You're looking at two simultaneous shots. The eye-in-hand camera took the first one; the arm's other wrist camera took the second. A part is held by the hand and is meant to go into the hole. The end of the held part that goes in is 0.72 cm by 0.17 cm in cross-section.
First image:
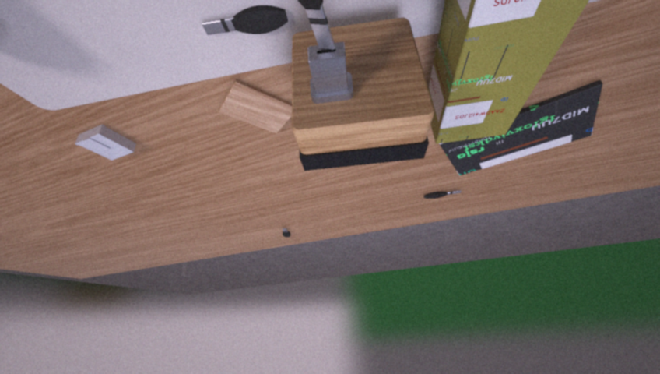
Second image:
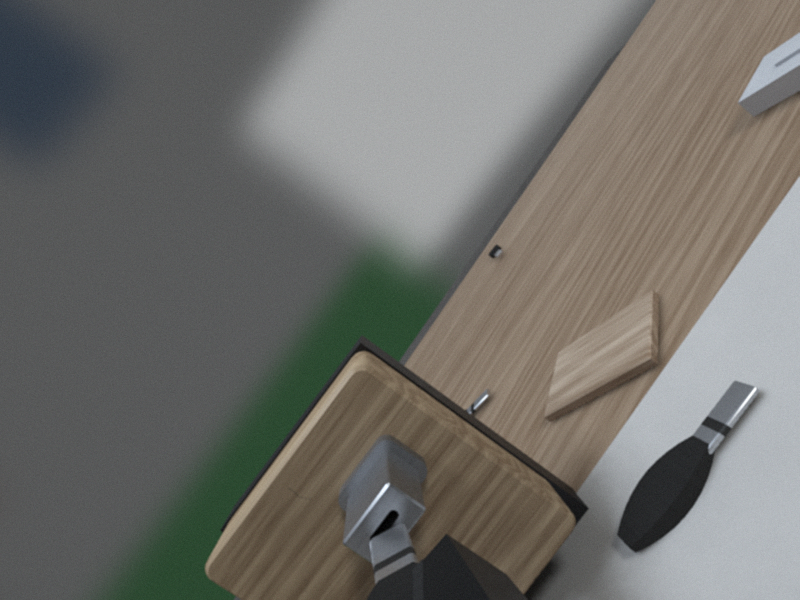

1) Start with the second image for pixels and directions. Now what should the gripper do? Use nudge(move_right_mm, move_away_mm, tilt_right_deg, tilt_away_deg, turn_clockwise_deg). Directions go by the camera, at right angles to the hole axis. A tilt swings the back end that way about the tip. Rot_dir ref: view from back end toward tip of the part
nudge(-0.6, -1.1, -4, 8, -29)
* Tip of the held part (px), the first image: [327, 47]
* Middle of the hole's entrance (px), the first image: [326, 51]
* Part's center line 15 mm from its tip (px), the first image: [314, 10]
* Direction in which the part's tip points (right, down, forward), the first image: [0.27, 0.39, 0.88]
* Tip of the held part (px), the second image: [388, 535]
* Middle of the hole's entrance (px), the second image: [384, 527]
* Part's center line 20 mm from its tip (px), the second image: [401, 590]
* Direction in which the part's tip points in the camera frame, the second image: [-0.14, 0.06, 0.99]
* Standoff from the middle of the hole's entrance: 0.8 mm
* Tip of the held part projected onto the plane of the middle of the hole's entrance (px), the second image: [387, 532]
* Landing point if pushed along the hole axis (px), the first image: [327, 48]
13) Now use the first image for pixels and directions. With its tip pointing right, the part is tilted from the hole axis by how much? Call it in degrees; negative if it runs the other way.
+9
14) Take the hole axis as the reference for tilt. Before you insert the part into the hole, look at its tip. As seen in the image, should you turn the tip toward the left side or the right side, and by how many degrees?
The left side, 9 degrees
